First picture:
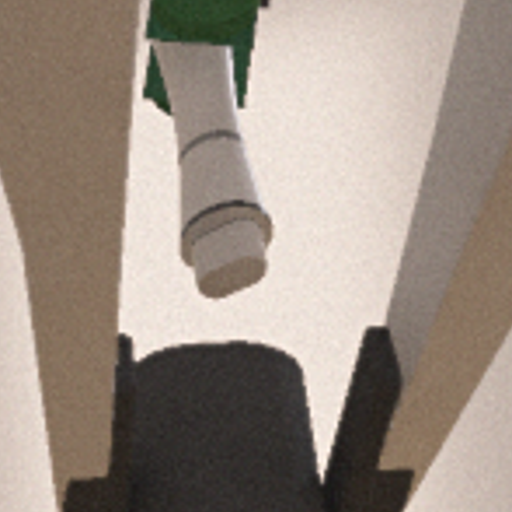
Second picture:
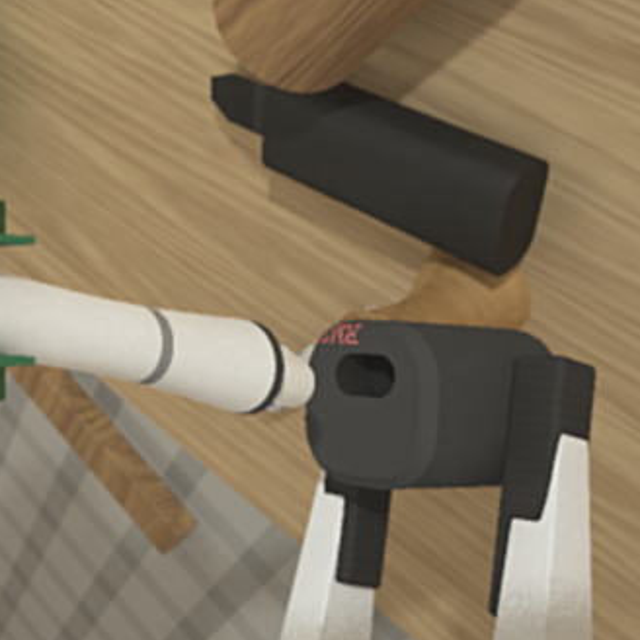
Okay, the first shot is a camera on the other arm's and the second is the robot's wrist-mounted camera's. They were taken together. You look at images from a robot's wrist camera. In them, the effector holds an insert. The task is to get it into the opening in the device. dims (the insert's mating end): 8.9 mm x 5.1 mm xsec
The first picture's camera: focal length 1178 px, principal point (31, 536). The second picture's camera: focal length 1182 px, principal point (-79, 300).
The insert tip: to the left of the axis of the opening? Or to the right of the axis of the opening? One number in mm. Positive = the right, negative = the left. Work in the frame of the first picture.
4.5
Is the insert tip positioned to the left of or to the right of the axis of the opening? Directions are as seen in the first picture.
right
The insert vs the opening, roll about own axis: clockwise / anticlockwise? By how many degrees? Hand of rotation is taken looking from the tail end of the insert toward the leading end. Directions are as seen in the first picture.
clockwise, 29.0°
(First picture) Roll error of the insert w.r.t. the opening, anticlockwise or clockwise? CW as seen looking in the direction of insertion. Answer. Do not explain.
clockwise
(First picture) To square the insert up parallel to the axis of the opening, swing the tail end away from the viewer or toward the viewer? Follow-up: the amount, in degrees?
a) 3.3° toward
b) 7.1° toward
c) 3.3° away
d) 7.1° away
b
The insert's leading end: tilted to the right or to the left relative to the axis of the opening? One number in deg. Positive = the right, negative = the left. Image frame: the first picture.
1.2
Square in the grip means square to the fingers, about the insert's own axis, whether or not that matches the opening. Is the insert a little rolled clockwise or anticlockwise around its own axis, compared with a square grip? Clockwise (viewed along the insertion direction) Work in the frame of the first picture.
clockwise
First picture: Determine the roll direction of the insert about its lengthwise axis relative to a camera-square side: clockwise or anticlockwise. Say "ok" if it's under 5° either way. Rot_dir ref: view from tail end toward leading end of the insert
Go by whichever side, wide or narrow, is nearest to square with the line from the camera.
clockwise
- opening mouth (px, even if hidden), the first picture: (208, 407)
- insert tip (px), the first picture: (232, 278)
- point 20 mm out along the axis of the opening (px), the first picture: (192, 266)
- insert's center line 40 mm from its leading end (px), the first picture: (198, 71)
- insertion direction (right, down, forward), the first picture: [0.03, 0.89, -0.45]
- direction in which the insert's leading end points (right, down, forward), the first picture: [0.02, 0.83, -0.56]
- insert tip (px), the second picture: (287, 375)
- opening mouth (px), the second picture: (364, 375)
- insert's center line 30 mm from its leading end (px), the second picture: (73, 330)
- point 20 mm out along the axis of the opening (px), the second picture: (243, 370)
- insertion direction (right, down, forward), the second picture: [0.88, 0.06, 0.48]
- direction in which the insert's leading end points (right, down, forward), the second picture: [0.86, 0.18, 0.47]
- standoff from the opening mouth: 17.6 mm
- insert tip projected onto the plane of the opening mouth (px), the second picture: (394, 379)
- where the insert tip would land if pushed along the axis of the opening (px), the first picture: (248, 403)
